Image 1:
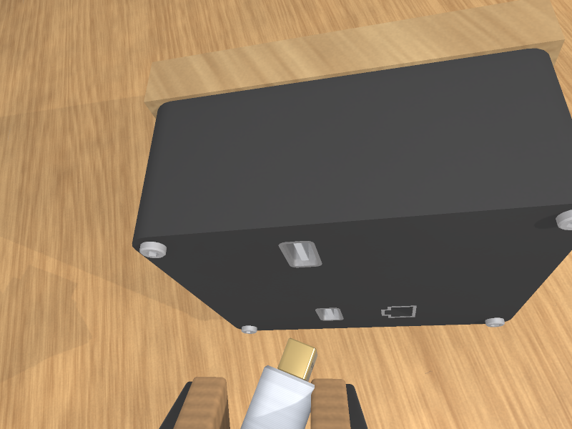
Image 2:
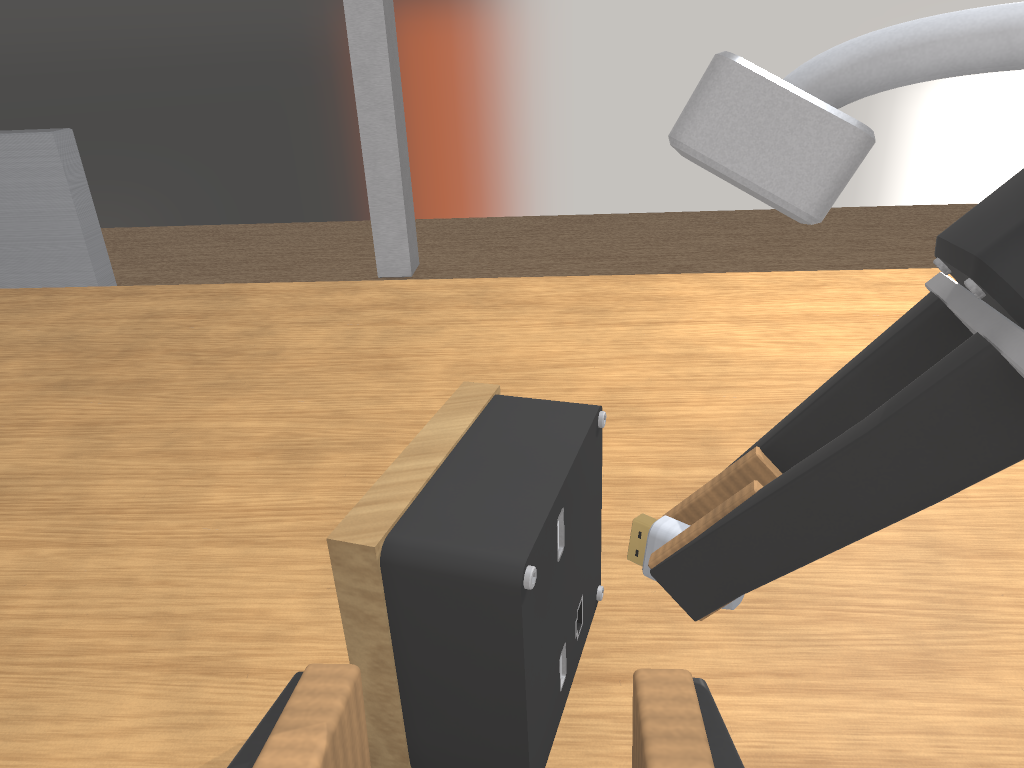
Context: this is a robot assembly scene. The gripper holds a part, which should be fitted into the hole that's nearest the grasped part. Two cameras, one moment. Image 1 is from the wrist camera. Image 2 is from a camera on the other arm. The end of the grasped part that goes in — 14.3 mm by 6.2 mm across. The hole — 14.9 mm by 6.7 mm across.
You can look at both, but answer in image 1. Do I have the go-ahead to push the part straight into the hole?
No. Swing the part's back end 21° to the right and 6° toward the viewer, pivoting on its tip. Roll it 9° anticlockwise, as seen from its back end. Move the part 0.7 mm to the left and 3.2 mm away from the viewer. Then push it straight in.
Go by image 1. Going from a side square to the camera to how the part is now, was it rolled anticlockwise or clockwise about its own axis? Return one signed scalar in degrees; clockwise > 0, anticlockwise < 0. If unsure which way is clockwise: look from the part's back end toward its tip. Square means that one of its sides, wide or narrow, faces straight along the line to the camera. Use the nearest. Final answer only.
-4
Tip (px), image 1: [304, 346]
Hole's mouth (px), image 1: [301, 255]
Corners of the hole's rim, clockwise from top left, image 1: [281, 244], [309, 242], [319, 264], [293, 266]
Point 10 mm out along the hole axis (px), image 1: [301, 293]
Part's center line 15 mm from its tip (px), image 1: [278, 415]
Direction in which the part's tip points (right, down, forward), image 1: [0.37, -0.87, 0.32]
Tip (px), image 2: [634, 536]
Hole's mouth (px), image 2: [560, 534]
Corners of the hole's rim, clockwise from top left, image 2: [563, 509], [563, 547], [558, 560], [557, 521]
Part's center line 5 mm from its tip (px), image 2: [648, 542]
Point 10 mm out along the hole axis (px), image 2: [591, 539]
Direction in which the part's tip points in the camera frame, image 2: [-0.77, -0.28, 0.57]
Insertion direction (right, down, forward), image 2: [-0.95, -0.10, 0.30]
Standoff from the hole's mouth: 23.0 mm
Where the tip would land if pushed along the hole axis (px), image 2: [561, 524]
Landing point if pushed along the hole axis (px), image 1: [304, 250]
